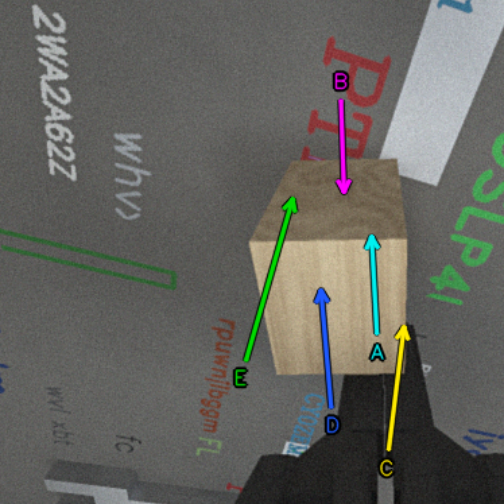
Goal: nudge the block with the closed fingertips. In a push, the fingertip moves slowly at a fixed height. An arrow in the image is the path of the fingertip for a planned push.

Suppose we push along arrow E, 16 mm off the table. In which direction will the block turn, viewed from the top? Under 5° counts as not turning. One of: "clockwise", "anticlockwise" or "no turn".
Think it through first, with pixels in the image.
The push goes from (246, 359) to (292, 199).
In the image, it goes mostly up.
The center of mass is at (342, 256). Projected to the push's height, it's at (344, 245).
The push's line passes left of the center of mass.
Pushing up, left of the center of mass, turns it clockwise.
Answer: clockwise
